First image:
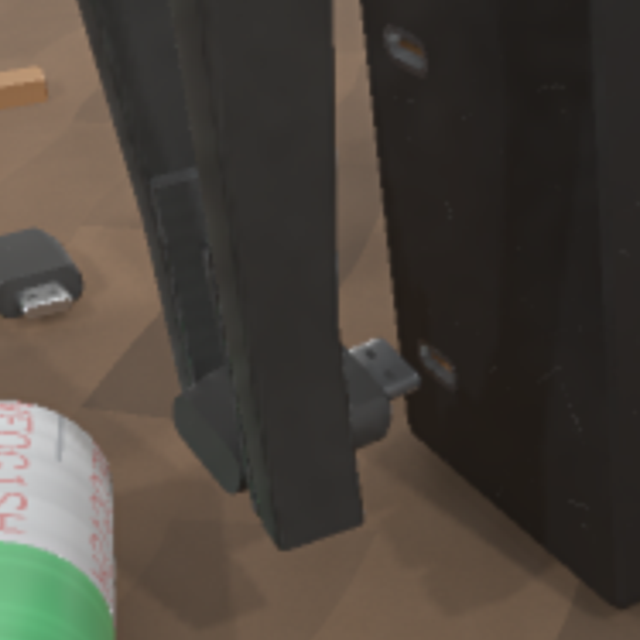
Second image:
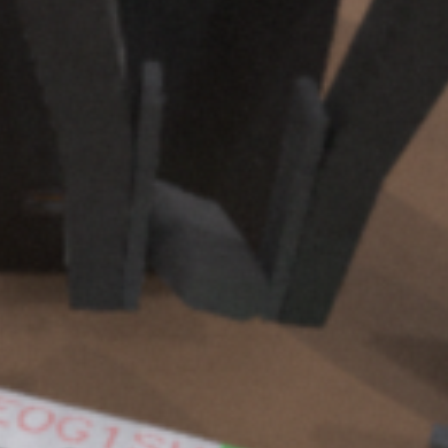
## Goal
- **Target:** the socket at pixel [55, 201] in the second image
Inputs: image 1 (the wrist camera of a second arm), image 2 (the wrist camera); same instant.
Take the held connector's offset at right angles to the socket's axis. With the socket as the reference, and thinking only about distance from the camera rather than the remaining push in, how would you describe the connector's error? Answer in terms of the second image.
Closer to the camera than the target
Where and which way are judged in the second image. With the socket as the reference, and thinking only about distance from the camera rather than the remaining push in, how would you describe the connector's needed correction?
Further from the camera
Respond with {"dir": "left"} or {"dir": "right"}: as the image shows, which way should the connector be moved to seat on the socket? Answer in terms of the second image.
{"dir": "left"}
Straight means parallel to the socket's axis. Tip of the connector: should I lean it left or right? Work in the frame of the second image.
Right.
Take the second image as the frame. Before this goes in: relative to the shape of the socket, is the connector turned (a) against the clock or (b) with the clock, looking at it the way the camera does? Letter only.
b
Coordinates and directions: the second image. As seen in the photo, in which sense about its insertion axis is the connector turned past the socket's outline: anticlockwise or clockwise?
clockwise
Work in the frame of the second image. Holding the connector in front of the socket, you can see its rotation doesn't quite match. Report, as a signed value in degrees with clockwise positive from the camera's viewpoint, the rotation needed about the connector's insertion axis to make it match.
-24 degrees
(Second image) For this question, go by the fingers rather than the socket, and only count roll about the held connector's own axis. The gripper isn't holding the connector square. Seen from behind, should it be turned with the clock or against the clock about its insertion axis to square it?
It should be turned against the clock.
